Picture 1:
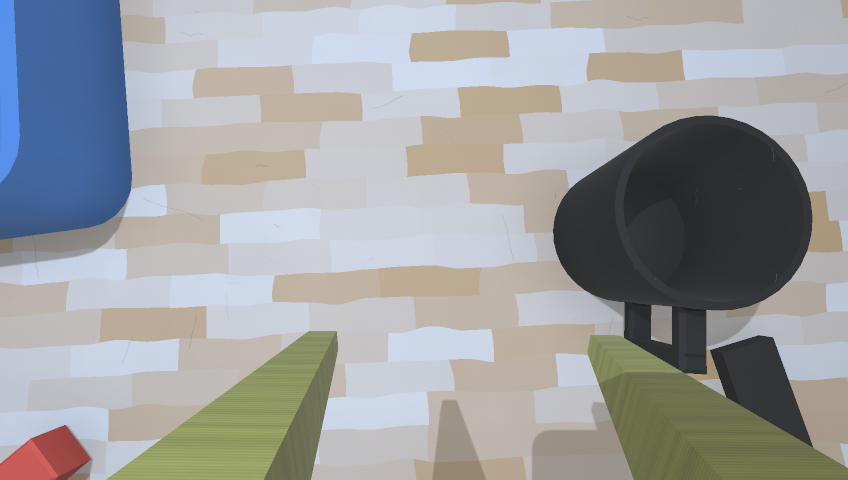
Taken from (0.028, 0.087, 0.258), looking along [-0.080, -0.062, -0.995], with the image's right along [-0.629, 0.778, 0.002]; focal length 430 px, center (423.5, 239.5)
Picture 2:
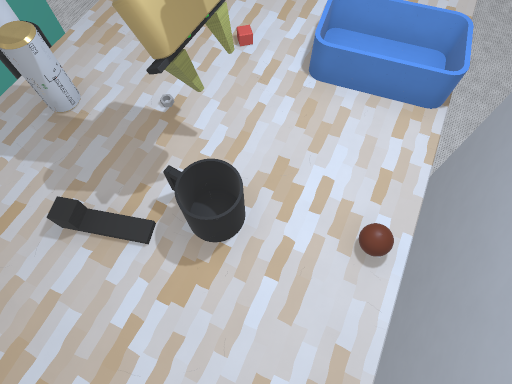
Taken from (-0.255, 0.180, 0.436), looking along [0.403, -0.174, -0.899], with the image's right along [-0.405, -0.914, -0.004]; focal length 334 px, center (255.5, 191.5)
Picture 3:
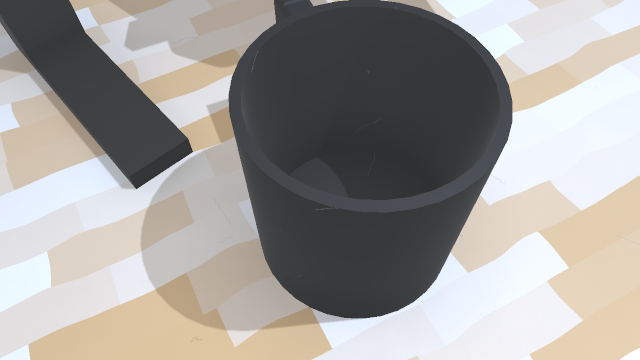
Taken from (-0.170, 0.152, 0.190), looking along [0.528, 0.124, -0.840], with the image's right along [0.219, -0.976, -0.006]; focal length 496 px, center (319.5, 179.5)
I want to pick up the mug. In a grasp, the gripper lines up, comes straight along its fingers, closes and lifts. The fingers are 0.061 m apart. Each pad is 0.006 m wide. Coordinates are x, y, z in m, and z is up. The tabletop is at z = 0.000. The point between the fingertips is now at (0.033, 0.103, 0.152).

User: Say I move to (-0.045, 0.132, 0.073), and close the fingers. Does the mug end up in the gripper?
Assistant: Yes

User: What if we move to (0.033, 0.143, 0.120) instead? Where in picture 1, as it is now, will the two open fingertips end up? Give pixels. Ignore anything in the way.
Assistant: (456, 408) and (652, 411)

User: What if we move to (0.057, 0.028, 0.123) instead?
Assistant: (123, 235) and (317, 238)

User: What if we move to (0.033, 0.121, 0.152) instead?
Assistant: (393, 386) and (647, 390)

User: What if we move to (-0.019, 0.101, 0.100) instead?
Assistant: (450, 208) and (614, 211)

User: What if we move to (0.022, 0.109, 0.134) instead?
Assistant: (390, 313) and (605, 317)

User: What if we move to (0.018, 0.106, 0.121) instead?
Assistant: (394, 295) and (588, 297)
